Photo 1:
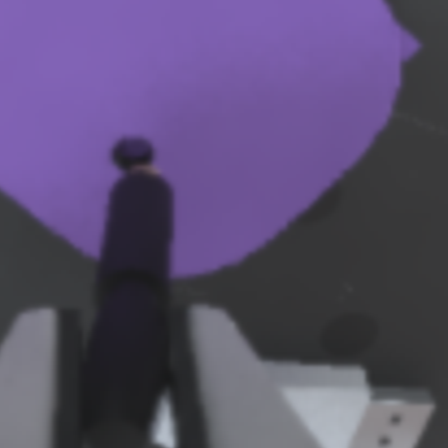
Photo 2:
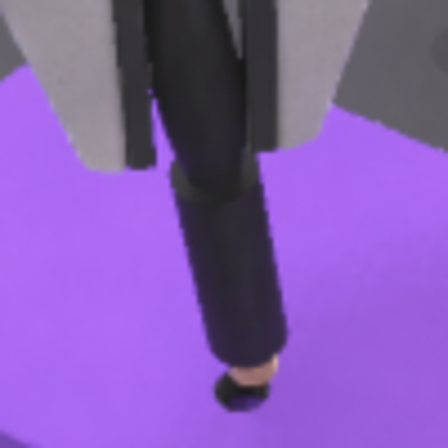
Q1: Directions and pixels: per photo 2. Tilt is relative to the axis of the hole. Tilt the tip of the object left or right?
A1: Left

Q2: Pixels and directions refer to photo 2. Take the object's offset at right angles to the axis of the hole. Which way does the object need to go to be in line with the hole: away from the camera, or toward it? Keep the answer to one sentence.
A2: It needs to go away from the camera.

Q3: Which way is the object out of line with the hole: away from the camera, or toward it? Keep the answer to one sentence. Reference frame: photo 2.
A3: It is out of line toward the camera.

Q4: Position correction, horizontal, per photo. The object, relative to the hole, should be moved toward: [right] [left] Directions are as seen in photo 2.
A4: Left

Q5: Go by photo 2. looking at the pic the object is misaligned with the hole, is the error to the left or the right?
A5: to the right

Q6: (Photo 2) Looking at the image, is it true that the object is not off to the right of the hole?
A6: No
